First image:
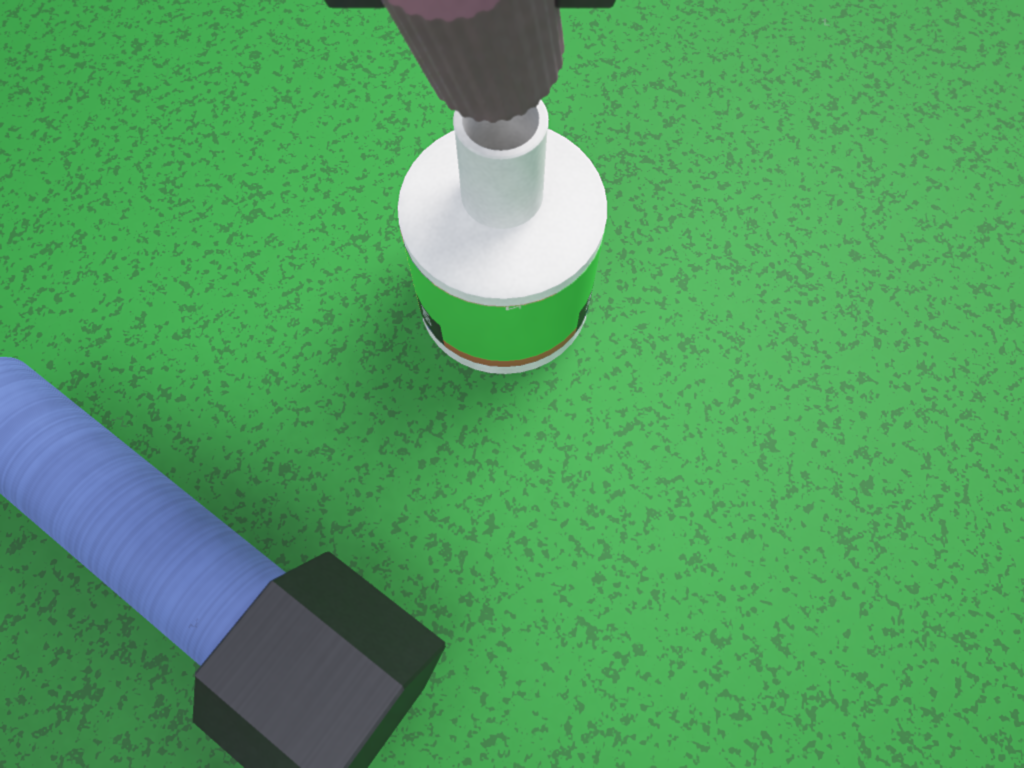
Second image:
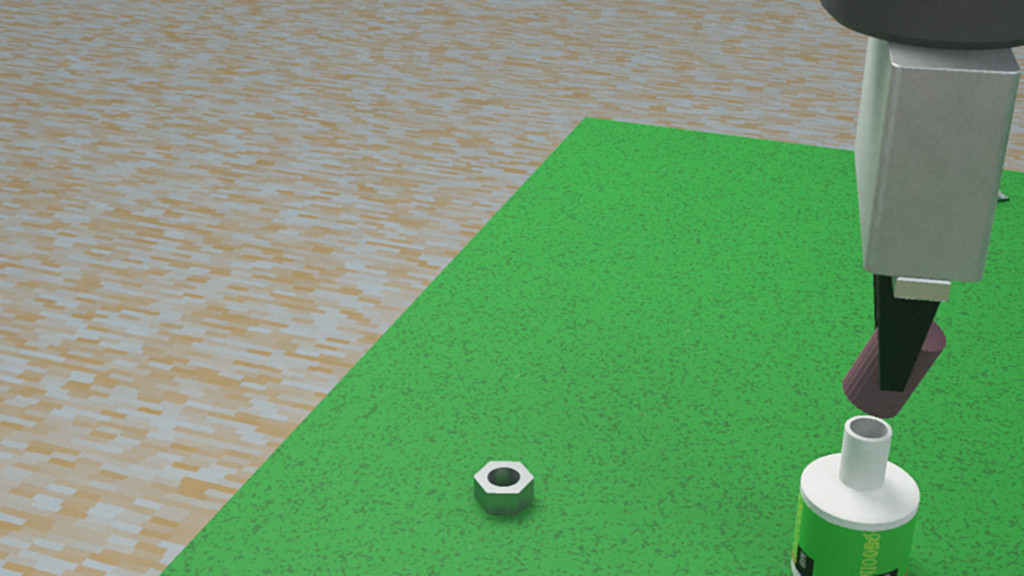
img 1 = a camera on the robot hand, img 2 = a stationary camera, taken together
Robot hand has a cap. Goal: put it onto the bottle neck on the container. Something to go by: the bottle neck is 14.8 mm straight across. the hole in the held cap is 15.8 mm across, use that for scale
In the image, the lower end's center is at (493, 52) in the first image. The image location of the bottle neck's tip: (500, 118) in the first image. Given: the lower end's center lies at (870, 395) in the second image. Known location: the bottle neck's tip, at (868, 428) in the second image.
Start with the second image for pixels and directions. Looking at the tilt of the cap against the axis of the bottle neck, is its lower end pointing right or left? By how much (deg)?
20° left

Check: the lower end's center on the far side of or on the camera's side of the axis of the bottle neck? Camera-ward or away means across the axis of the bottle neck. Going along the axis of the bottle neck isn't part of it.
Camera's side

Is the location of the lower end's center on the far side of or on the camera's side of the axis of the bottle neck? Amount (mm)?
0.9 mm to the camera's side

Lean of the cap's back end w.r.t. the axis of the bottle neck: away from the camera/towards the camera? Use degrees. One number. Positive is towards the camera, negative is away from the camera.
+5

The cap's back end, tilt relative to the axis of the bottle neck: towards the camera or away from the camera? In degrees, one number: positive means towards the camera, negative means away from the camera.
+5

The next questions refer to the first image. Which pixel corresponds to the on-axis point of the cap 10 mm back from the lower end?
(482, 18)

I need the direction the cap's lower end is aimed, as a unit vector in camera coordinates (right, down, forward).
[0.13, 0.02, 0.99]

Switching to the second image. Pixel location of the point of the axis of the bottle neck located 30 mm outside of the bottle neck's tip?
(880, 347)

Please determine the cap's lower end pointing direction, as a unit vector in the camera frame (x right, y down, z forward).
[-0.30, 0.73, 0.61]

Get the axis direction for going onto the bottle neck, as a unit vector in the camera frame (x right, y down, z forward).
[0.00, 0.88, 0.47]

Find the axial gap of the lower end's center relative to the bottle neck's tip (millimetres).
12.7

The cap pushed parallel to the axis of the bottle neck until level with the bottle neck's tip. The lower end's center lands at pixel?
(865, 429)

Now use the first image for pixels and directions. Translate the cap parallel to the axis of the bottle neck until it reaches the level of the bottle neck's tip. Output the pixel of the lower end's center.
(495, 114)
